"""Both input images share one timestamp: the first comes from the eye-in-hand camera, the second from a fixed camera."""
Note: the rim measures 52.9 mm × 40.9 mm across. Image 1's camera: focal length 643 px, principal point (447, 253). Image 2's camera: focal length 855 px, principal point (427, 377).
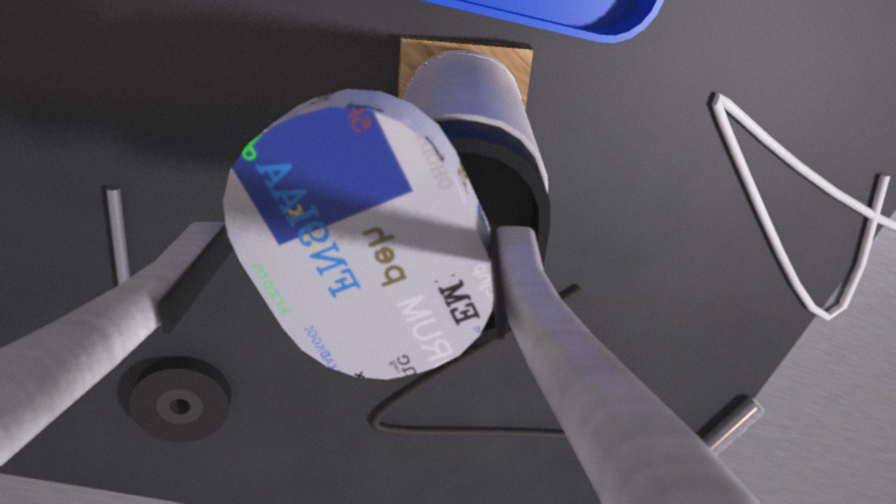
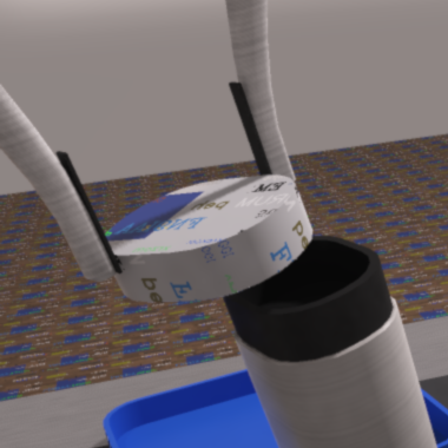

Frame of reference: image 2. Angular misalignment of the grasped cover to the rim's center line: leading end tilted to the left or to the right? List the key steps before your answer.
Leading end at (217, 259)
10 mm back along its center line: (203, 228)
If it were straight, that would be at (204, 227)
The difference has a component of 1.5 px to the left
At about 3.68 px/mm, that's 1.5 / 3.68 = 0.4 mm
Its tail end leans asin(0.4 / 10) = 2° that way, so its leading end points to the right
Answer: right
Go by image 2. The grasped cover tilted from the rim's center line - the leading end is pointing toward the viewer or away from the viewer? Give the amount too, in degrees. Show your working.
Leading end at (217, 259)
10 mm back along its center line: (203, 228)
If it were straight, that would be at (204, 227)
The difference has a component of 0.2 px toward the viewer
At about 1.14 px/mm, that's 0.2 / 1.14 = 0.2 mm
Its tail end leans asin(0.2 / 10) = 1° that way, so its leading end points away from the viewer
Answer: away, 1°
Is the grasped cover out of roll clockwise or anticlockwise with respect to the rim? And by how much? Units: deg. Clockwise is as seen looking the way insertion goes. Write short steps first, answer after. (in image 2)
Across its leading end, its midline runs from (143, 263) to (299, 255)
Matched to the rim, that would run from (179, 240) to (262, 282)
So it's rolled about 29° anticlockwise
Answer: anticlockwise, 29°
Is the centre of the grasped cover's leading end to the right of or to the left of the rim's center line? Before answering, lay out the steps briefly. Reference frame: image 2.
Leading end at (217, 259), rim at (297, 271)
Gap along the axis ≈ 10.4 mm
Pushed straight on, it lands at (230, 291)
Its miss has a component of 70.4 px to the left
Scale that way ≈ 3.49 px/mm
Offset = 70.4 / 3.49 = 20.2 mm
Answer: left
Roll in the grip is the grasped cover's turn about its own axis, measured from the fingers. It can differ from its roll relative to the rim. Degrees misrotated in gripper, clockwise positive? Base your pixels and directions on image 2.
-25°
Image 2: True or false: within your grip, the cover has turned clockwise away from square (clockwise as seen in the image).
False
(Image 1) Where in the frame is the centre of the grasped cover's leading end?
(374, 226)
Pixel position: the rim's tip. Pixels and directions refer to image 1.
(457, 249)
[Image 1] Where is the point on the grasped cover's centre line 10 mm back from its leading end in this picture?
(365, 246)
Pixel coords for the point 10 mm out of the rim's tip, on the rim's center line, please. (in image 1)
(456, 270)
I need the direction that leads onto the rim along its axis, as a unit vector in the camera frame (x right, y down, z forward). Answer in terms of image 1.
[0.03, -0.44, 0.90]
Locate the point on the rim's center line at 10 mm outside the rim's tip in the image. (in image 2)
(287, 240)
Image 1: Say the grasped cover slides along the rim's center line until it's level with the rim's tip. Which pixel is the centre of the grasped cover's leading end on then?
(379, 207)
